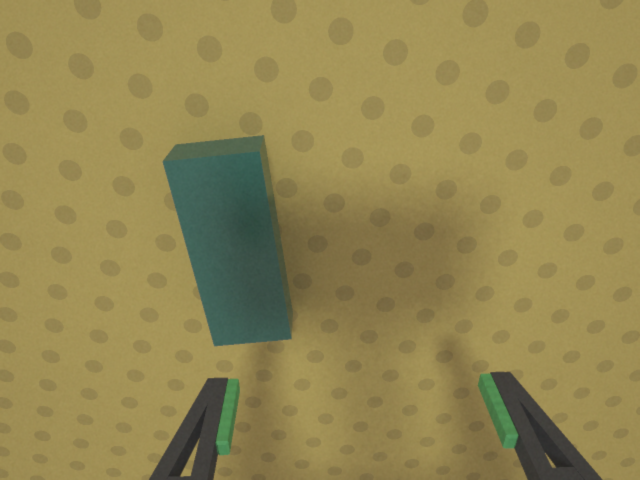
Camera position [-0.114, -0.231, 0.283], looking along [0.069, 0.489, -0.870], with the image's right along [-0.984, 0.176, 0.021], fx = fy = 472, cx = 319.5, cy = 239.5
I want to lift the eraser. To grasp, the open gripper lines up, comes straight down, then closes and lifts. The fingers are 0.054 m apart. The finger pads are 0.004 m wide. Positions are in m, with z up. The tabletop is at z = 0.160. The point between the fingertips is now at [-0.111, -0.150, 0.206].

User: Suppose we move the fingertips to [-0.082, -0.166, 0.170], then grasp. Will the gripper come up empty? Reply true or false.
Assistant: false
